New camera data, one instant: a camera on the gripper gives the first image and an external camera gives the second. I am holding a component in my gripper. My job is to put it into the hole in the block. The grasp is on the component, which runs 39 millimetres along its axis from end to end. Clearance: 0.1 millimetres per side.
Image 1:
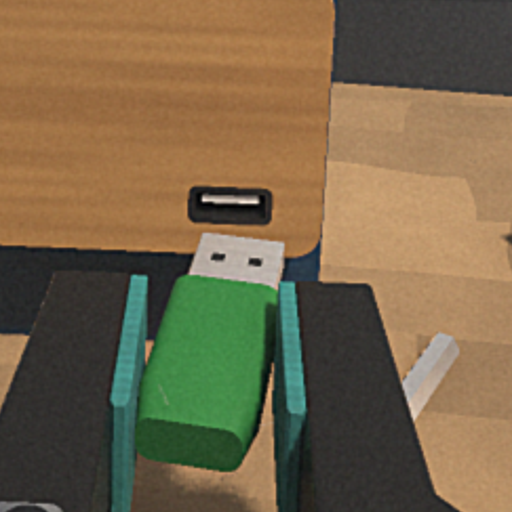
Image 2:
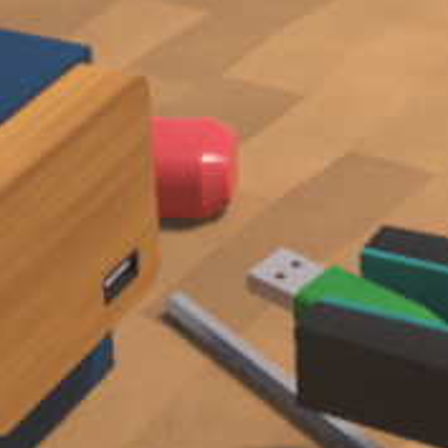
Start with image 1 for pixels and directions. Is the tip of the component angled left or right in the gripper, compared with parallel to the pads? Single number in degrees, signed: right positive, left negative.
9
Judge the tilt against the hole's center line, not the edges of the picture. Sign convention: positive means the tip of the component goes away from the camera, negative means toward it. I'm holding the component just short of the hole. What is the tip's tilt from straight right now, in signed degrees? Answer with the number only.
-7
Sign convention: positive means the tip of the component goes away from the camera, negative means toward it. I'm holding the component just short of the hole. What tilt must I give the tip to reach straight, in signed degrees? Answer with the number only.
7
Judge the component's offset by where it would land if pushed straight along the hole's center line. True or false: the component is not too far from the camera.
True
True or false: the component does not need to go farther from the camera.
False
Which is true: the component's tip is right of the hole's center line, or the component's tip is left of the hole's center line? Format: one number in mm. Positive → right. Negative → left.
2.0
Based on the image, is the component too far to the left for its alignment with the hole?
No
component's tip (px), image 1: (242, 249)
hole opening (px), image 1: (230, 205)
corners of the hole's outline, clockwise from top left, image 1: (195, 191), (266, 194), (264, 219), (194, 216)
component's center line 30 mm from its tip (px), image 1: (202, 392)
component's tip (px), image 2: (263, 268)
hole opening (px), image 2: (121, 277)
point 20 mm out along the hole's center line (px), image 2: (207, 298)
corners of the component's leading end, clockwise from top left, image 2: (246, 272), (282, 246), (280, 264), (245, 291)
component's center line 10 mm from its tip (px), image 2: (305, 288)
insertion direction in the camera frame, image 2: [-0.87, -0.13, 0.47]
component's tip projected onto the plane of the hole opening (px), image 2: (122, 235)
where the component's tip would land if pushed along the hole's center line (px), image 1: (241, 158)
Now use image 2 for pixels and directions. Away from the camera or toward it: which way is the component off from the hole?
toward
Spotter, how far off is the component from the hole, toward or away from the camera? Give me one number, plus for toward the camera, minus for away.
+3.7 mm
